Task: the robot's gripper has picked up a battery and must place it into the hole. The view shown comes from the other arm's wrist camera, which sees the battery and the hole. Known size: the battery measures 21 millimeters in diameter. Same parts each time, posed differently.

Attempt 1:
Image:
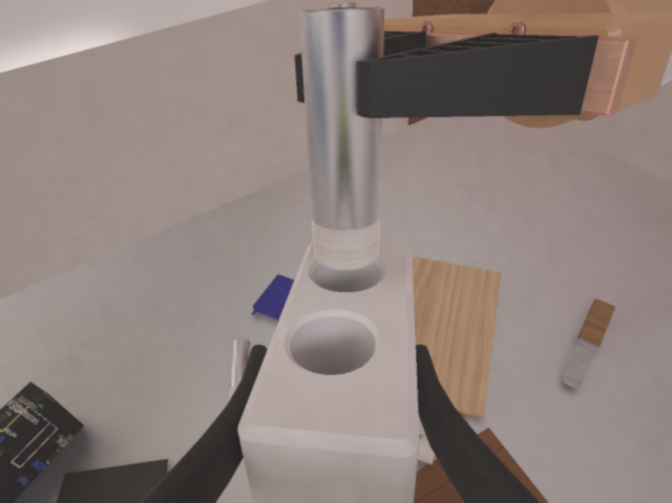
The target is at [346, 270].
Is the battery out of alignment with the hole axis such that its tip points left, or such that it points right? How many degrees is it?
0.0°
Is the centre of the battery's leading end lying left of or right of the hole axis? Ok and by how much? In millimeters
0 mm
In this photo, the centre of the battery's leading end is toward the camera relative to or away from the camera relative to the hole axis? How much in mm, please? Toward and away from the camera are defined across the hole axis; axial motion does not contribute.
0 mm
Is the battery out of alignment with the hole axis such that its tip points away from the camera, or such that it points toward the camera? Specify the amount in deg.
0.0°
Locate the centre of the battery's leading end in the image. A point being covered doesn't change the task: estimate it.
[346, 254]
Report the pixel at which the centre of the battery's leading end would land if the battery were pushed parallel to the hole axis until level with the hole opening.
[346, 270]

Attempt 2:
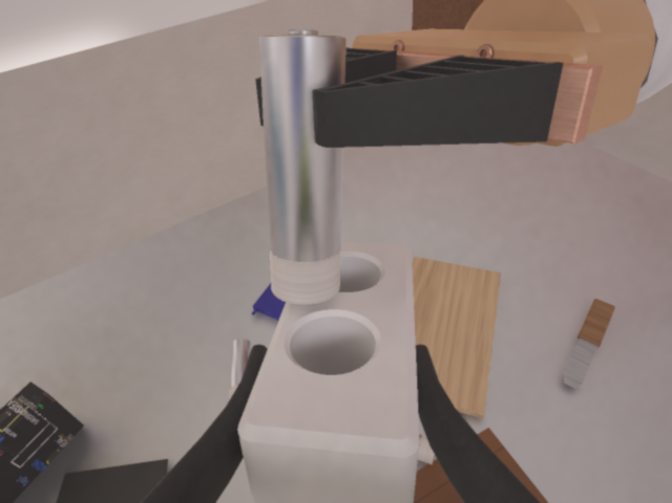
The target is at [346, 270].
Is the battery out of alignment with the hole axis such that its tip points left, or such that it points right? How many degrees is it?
Left, 2.8°
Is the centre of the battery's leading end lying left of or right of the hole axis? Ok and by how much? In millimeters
Left, 13 mm
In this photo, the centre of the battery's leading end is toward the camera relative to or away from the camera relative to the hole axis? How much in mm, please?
Toward, 11 mm
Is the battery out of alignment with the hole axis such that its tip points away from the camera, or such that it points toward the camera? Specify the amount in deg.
Toward, 4.8°
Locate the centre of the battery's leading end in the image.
[305, 287]
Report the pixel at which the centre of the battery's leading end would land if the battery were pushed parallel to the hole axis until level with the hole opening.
[306, 290]

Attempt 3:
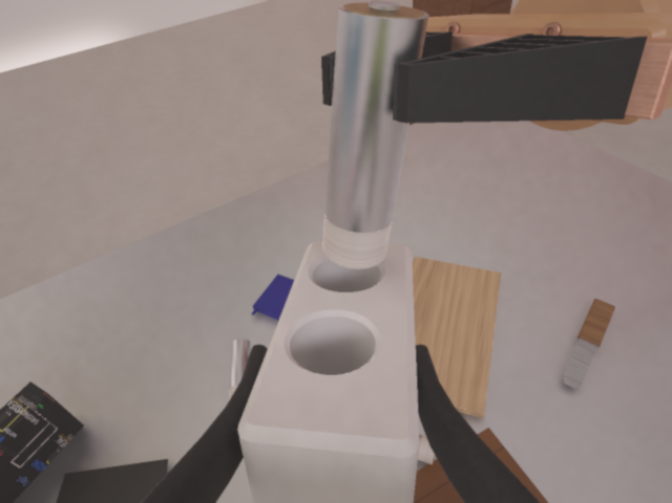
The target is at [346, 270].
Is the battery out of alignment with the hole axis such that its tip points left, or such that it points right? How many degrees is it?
Left, 6.0°
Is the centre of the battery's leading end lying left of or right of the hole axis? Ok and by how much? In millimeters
Right, 3 mm
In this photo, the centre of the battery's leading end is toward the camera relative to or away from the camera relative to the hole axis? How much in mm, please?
Away, 2 mm
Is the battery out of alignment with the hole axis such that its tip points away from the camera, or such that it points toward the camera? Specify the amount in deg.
Away, 7.2°
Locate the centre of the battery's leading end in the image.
[354, 249]
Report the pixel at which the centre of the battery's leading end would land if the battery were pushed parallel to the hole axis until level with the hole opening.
[354, 267]

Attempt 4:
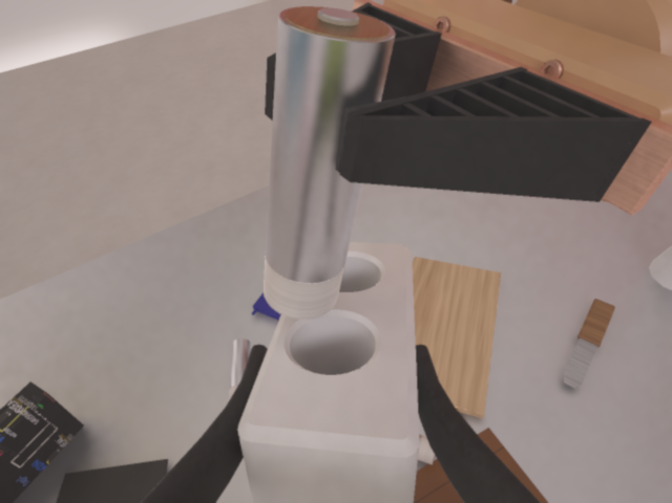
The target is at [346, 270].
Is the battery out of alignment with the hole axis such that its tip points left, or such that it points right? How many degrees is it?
Left, 9.4°
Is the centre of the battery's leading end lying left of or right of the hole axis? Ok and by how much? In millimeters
Left, 14 mm
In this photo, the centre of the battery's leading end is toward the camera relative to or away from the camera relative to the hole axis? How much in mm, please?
Toward, 21 mm
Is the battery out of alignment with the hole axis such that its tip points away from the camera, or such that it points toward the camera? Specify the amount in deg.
Away, 11.9°
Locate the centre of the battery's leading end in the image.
[300, 291]
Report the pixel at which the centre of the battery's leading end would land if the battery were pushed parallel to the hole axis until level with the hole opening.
[302, 310]

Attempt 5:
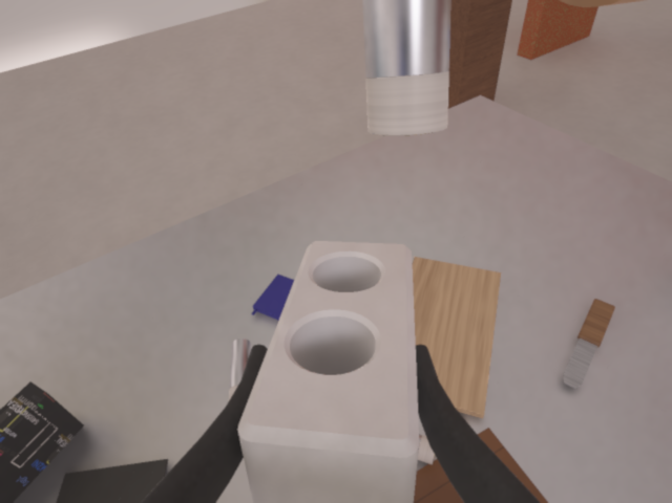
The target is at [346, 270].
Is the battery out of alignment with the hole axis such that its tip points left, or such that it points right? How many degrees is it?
Right, 2.9°
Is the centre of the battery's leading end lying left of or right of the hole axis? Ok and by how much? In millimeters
Right, 17 mm
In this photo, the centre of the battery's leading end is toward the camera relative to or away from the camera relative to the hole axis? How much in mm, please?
Toward, 3 mm
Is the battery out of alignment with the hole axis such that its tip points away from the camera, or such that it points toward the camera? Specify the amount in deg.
Toward, 6.1°
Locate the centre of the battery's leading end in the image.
[407, 129]
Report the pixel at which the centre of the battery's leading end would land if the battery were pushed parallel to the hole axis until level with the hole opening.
[399, 276]

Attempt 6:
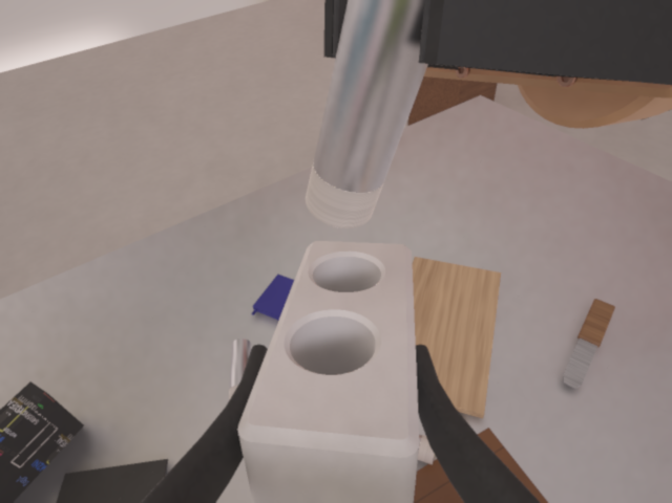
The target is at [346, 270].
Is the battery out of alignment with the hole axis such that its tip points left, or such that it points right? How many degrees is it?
Left, 13.9°
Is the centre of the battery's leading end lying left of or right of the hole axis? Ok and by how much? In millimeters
Left, 2 mm
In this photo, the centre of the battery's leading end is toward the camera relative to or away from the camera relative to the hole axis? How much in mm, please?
0 mm
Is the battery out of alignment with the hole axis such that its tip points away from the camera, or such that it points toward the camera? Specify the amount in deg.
Away, 16.9°
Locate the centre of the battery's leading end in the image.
[338, 205]
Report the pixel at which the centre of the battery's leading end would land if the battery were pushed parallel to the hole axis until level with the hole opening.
[340, 269]

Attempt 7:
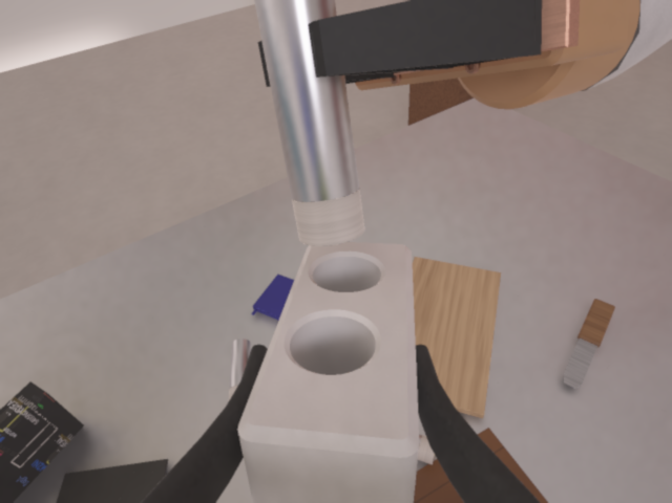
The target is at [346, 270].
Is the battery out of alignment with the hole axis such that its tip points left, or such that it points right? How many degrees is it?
Right, 6.7°
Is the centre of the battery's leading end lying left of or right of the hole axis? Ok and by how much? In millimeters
Left, 4 mm
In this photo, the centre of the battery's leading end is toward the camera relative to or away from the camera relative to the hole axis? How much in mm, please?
0 mm
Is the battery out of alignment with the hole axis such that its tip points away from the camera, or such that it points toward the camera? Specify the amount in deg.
Toward, 8.6°
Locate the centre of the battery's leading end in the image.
[332, 234]
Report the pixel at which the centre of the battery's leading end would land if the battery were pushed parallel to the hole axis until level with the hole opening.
[333, 270]

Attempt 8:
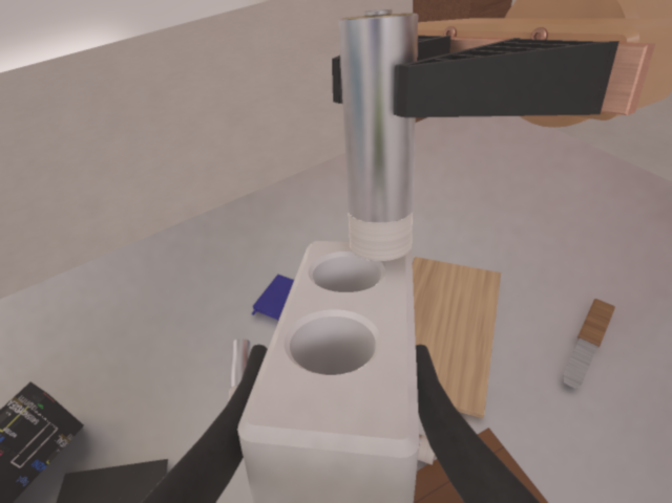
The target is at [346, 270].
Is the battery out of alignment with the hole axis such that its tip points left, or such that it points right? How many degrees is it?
Right, 1.8°
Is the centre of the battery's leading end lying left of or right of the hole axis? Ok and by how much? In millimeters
Right, 11 mm
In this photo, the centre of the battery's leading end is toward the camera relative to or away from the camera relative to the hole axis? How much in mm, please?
Away, 9 mm
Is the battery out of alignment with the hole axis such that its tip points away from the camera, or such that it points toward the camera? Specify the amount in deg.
Toward, 0.3°
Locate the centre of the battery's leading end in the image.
[380, 246]
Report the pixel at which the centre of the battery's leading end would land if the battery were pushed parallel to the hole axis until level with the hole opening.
[380, 256]
